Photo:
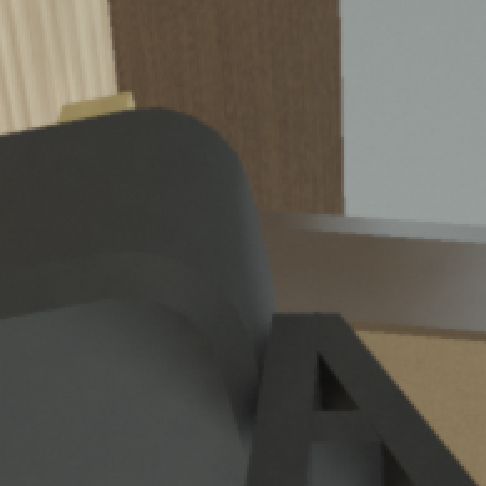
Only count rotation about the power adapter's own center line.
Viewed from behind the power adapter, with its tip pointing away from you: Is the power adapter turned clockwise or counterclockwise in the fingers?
Counterclockwise

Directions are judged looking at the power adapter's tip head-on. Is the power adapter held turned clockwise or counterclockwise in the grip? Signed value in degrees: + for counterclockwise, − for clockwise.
-8

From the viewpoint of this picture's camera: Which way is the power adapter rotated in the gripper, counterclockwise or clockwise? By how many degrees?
8° counterclockwise

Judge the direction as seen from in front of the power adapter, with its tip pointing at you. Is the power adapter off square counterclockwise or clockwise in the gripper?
Clockwise
